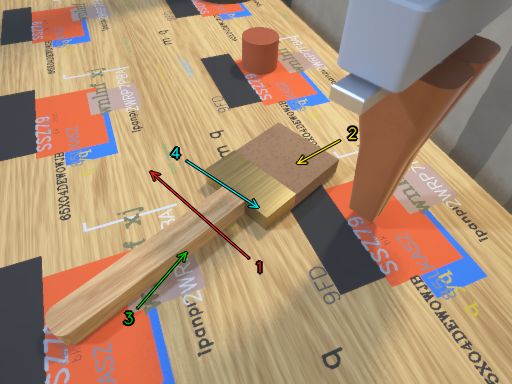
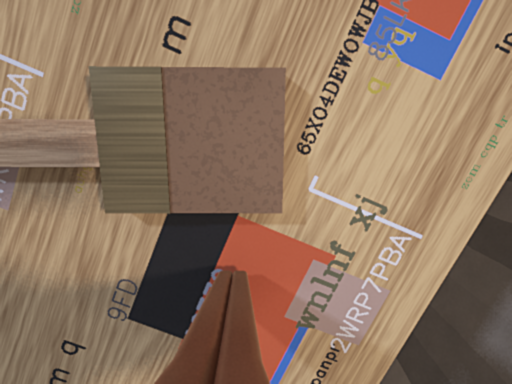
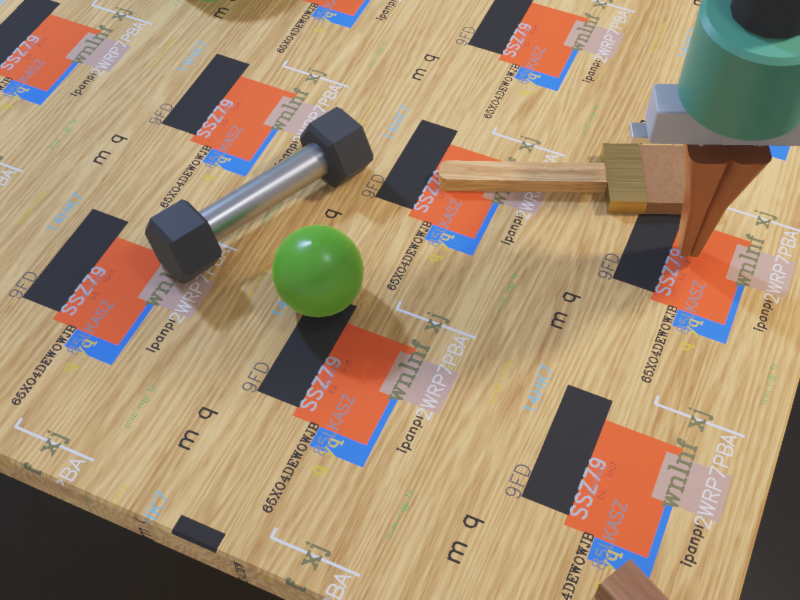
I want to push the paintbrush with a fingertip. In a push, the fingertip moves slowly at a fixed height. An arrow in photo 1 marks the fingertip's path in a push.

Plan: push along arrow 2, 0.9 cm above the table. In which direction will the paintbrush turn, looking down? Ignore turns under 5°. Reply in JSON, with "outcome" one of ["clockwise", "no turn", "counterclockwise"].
{"outcome": "no turn"}

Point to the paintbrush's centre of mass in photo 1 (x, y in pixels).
[234, 199]
